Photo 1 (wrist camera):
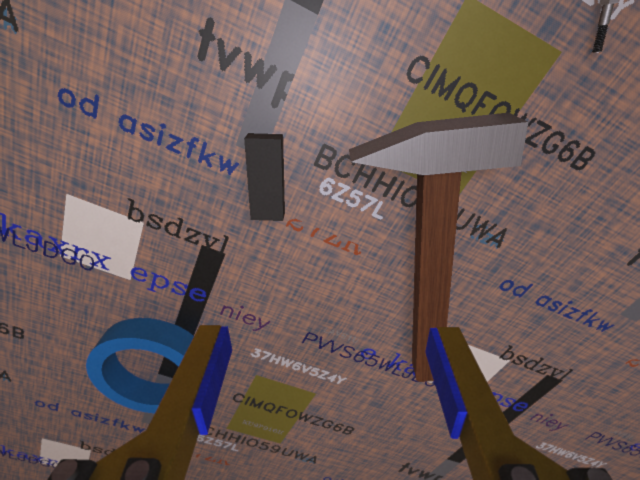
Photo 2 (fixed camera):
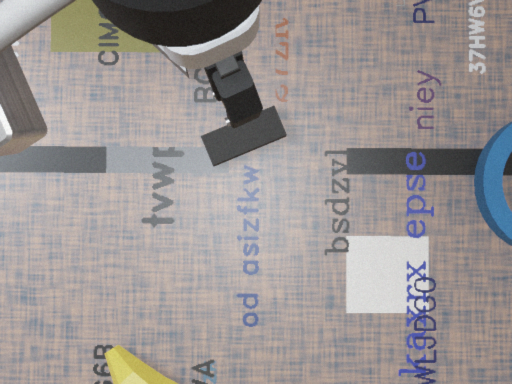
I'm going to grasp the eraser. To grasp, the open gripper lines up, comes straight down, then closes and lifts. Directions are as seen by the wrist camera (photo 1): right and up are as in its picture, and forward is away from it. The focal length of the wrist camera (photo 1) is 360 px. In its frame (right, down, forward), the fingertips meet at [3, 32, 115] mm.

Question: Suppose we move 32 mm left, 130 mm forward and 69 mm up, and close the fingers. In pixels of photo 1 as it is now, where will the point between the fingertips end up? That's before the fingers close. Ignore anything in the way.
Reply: [277, 185]

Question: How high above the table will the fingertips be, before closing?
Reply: 5 mm

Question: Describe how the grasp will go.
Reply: It's held firmly, and lifts cleanly.

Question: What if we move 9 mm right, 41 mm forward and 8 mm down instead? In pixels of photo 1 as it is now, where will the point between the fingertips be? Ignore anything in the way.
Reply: [346, 330]

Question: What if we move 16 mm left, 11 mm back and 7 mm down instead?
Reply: [274, 374]

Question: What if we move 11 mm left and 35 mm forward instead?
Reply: [301, 315]

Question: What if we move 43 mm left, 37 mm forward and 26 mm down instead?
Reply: [223, 376]

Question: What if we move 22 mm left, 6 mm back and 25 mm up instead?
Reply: [257, 261]

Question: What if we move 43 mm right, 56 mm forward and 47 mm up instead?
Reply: [415, 208]

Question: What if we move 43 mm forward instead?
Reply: [326, 311]

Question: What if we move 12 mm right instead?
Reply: [364, 338]
